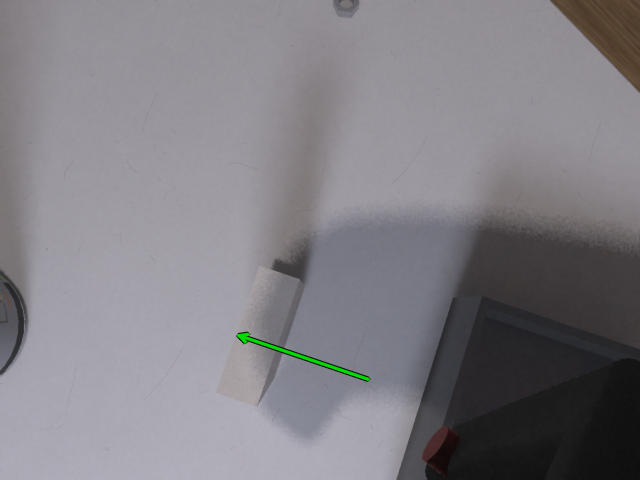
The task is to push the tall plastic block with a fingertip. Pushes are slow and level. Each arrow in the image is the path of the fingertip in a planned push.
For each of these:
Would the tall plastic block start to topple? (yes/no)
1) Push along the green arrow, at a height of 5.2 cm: yes
